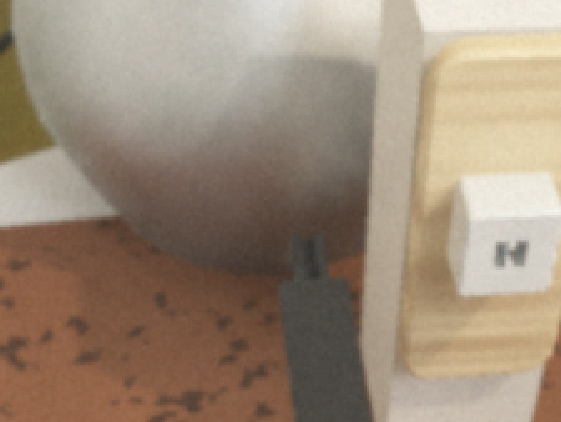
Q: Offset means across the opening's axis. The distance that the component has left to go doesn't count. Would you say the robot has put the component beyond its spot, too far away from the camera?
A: No
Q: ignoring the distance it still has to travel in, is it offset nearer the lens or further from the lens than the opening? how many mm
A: nearer the lens, 19 mm
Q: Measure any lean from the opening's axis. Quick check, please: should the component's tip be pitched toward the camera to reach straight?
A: No
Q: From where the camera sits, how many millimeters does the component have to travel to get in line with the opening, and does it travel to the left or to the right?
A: 27 mm, to the right
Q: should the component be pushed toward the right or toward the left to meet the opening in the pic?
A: toward the right
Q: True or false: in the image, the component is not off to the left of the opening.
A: False
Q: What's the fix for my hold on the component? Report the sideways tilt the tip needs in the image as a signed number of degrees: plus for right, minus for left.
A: -1.8°
